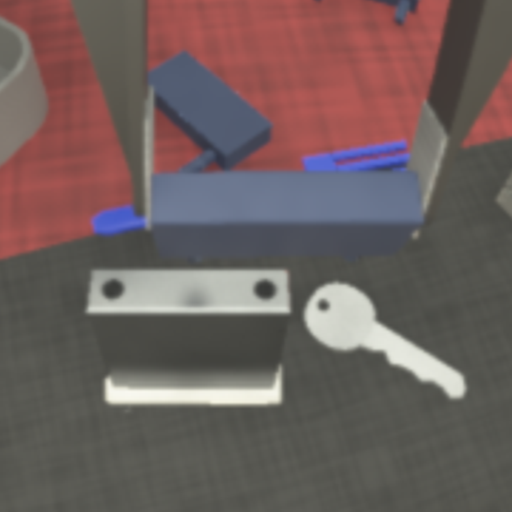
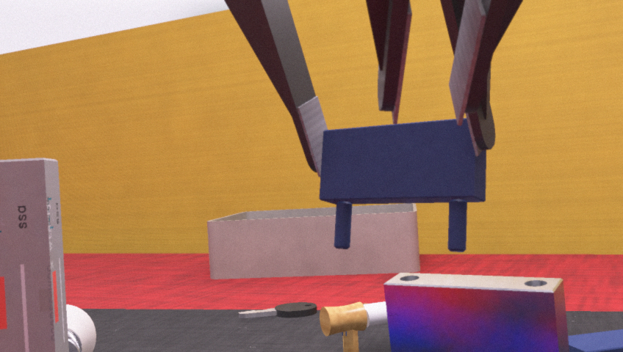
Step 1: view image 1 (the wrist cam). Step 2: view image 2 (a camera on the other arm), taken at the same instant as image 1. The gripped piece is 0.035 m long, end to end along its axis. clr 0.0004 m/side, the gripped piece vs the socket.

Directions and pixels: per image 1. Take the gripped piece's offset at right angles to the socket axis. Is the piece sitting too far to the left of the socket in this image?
No

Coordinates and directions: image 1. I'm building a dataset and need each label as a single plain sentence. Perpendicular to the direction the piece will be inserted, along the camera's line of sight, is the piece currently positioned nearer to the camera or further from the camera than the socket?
It is positioned further from the camera.

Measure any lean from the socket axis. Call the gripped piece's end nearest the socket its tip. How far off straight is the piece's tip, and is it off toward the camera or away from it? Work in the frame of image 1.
19°, away from the camera
